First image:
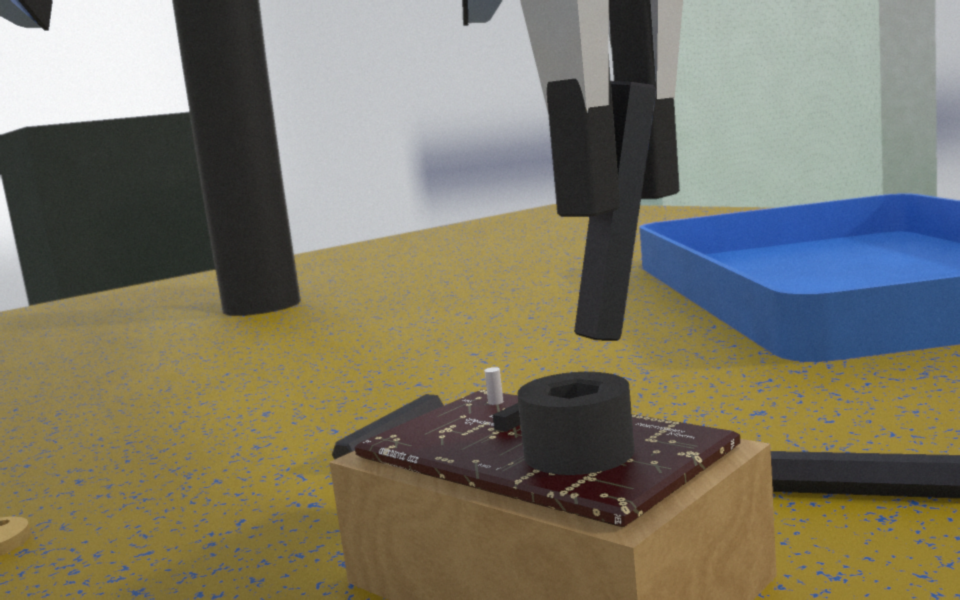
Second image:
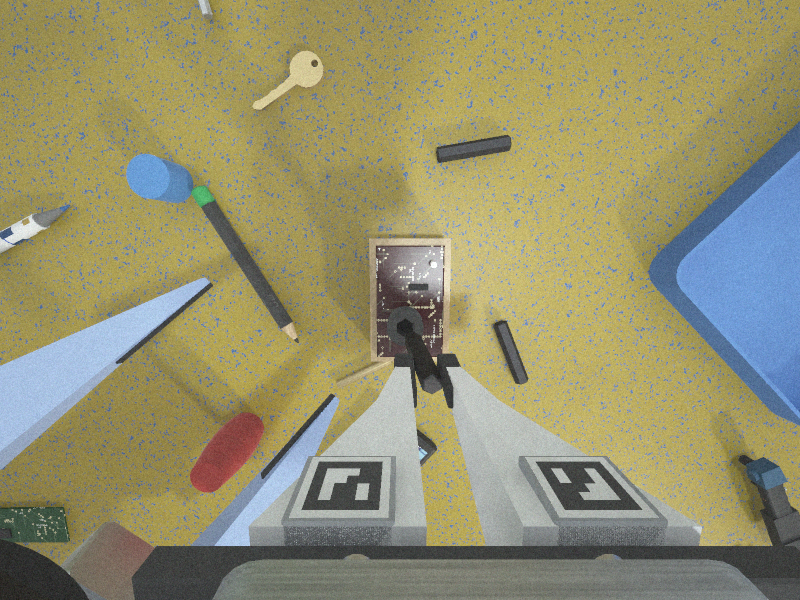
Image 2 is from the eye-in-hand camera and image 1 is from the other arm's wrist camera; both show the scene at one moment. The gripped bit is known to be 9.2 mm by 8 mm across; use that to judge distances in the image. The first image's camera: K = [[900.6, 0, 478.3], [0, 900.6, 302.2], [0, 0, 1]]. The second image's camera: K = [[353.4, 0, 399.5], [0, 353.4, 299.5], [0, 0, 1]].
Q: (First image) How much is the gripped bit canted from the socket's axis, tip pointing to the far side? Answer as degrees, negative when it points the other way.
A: -2
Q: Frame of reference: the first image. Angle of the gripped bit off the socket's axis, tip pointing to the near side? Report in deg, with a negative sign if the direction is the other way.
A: 2
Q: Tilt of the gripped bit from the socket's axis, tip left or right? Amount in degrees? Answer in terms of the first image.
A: 12° left
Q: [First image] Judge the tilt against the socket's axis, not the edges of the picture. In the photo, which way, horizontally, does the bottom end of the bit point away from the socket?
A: Left
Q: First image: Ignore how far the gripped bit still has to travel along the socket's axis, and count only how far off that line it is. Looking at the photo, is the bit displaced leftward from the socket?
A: No
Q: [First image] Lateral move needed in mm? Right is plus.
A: -5.1 mm
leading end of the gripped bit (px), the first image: x=597, y=335
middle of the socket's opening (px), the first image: x=572, y=388
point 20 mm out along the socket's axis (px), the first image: x=562, y=276
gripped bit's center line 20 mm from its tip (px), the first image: x=613, y=221
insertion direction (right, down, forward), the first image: [0.11, 0.97, 0.20]
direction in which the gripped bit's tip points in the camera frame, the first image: [-0.11, 0.97, 0.20]
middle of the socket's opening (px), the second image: x=405, y=328
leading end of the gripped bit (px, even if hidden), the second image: x=412, y=339
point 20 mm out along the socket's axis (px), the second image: x=405, y=338
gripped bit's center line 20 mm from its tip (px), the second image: x=420, y=358
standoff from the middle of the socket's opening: 8.9 mm
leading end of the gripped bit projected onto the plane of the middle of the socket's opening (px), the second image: x=412, y=335
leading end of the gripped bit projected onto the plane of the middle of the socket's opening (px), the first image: x=602, y=384
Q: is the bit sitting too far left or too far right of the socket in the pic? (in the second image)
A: too far right
